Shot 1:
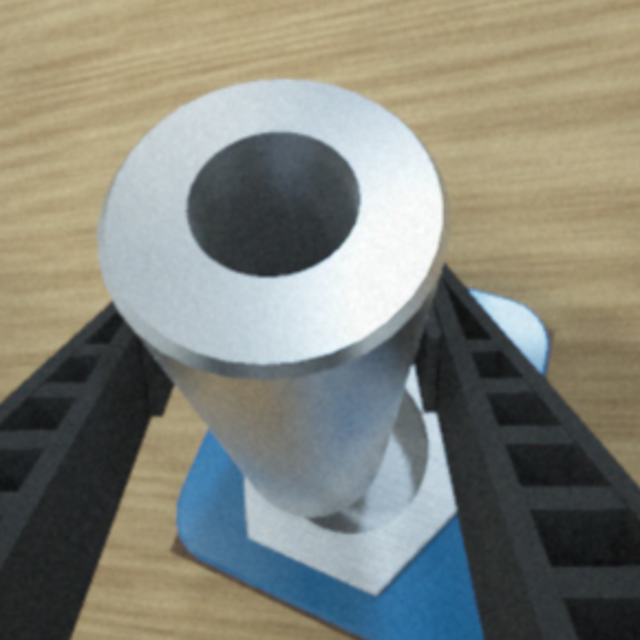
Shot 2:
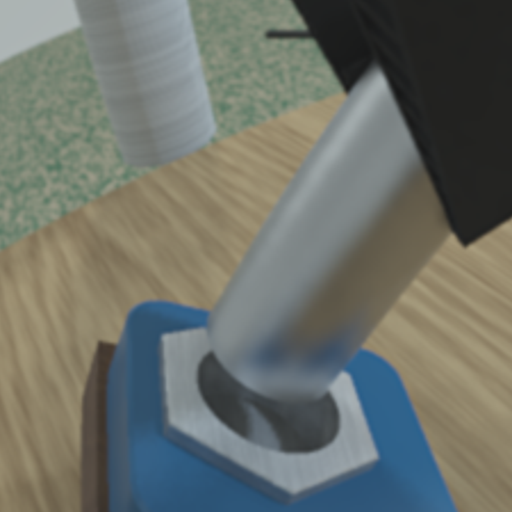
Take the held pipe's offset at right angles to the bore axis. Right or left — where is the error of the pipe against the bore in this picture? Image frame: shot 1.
Left
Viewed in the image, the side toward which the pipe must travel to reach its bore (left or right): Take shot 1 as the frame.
Right
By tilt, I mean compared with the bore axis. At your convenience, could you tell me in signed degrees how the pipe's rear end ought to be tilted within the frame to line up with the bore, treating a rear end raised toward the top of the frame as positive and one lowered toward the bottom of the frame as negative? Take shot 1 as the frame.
-1.6°
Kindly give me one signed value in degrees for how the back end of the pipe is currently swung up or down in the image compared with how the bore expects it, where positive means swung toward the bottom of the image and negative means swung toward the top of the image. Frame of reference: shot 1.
-1.6°
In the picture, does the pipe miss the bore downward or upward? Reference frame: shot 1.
It misses upward in the picture.
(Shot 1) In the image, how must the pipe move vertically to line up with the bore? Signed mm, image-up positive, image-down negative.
-0.9 mm
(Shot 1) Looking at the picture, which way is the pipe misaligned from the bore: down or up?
Up
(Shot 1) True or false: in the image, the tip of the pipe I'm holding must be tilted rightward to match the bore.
True
